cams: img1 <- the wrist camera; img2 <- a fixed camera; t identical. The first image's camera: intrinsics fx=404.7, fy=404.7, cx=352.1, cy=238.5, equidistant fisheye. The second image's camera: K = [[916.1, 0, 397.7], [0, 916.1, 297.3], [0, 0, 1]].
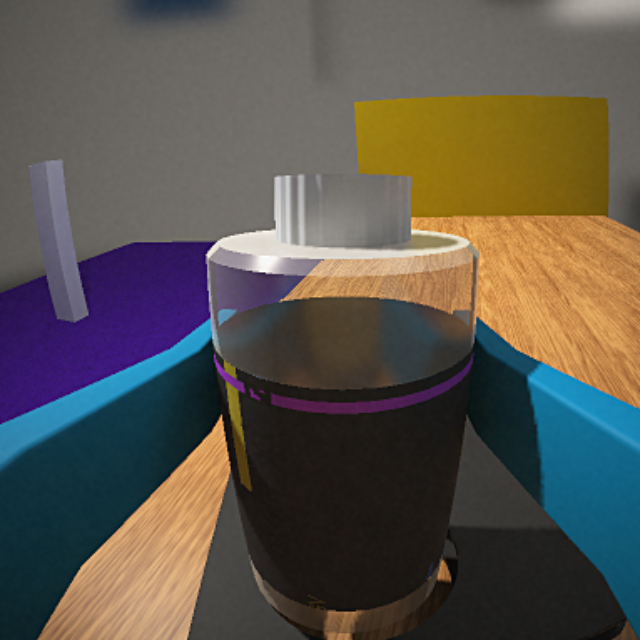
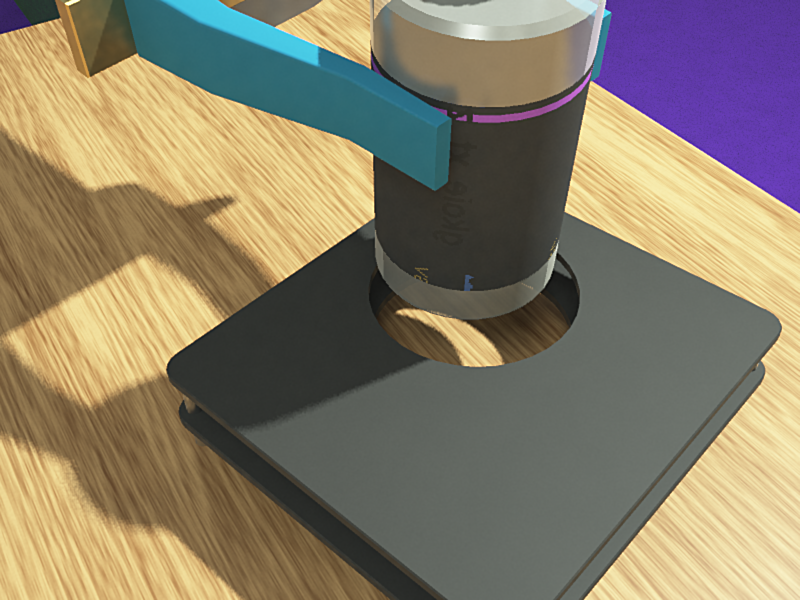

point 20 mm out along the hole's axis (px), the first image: x=353, y=522
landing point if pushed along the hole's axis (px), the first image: x=348, y=574
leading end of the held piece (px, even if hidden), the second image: x=464, y=254
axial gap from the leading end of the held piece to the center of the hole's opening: 7.6 mm
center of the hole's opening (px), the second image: x=473, y=288
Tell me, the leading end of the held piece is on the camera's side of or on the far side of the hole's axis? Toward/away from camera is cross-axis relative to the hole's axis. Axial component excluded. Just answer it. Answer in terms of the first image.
camera's side
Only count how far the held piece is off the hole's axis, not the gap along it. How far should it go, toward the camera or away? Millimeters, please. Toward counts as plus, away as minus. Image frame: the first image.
-6.4 mm
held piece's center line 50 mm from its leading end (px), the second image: x=475, y=121
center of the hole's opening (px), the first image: x=357, y=557
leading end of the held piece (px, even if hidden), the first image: x=346, y=562
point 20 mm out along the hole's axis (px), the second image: x=476, y=236
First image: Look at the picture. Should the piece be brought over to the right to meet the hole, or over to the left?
right
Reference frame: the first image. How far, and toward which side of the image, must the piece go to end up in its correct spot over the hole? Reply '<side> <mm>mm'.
right 3.6mm
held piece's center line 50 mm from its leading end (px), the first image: x=344, y=431
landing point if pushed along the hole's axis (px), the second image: x=463, y=273
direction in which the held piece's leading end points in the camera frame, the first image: [0.00, 0.99, 0.12]
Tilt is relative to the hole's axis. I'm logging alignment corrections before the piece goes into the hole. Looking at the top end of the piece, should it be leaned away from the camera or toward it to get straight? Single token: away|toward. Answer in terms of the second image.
away
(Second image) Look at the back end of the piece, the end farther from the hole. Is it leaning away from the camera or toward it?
Toward it
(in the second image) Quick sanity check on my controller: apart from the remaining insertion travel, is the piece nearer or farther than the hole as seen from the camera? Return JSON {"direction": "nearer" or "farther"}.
{"direction": "farther"}
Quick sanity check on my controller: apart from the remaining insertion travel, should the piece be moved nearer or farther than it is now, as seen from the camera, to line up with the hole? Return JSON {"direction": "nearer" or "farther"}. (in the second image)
{"direction": "nearer"}
